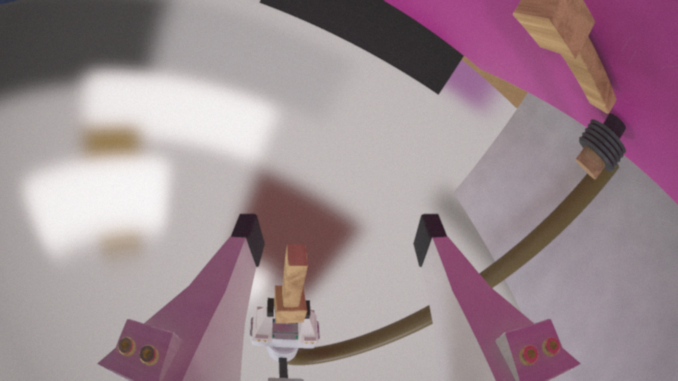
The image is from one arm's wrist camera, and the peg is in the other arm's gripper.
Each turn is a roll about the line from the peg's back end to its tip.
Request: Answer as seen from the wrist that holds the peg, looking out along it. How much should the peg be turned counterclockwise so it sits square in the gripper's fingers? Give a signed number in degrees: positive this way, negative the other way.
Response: 5
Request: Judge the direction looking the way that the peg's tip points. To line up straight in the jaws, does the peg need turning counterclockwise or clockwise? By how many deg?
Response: 5 deg counterclockwise
